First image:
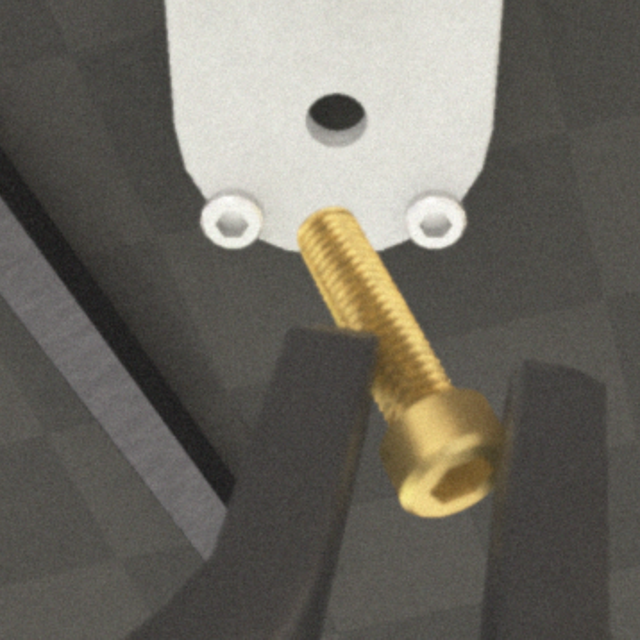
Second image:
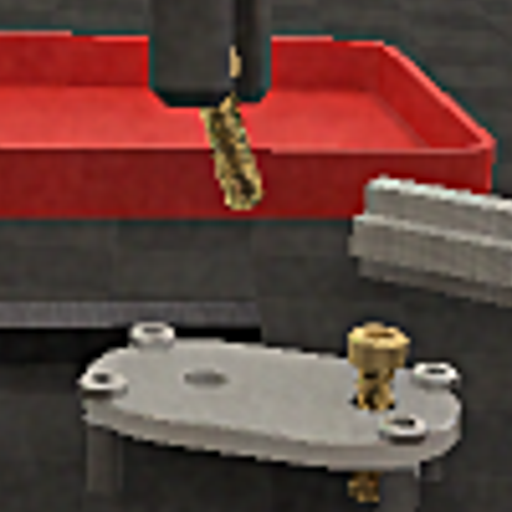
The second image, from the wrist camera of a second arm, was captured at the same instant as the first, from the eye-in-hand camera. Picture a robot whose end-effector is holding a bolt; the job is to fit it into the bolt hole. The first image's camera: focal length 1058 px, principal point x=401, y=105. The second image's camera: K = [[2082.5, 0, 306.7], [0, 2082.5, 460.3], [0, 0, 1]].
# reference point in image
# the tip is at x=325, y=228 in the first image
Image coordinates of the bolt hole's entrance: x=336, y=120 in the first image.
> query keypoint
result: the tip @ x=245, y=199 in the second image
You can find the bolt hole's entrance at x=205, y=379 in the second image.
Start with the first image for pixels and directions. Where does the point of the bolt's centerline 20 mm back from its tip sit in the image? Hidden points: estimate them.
x=436, y=435
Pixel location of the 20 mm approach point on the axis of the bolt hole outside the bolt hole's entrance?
x=333, y=233
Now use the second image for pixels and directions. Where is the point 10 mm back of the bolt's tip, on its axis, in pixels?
x=227, y=136
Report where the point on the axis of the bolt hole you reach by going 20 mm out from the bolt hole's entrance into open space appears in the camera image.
x=211, y=238
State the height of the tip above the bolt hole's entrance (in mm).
25.7 mm
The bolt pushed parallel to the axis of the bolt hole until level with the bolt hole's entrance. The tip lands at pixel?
x=236, y=381
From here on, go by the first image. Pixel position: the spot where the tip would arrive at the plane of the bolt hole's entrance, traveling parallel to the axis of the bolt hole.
x=330, y=82
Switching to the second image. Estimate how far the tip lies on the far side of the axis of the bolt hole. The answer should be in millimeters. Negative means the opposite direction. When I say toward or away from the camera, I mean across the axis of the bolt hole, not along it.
-0.6
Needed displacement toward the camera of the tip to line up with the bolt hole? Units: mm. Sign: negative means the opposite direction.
-0.6
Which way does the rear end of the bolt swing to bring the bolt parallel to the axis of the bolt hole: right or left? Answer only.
right
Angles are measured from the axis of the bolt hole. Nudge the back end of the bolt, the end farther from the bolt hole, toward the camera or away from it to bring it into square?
Away from it
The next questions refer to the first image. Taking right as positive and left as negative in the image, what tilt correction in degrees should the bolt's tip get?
22°
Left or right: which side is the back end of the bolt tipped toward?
Right
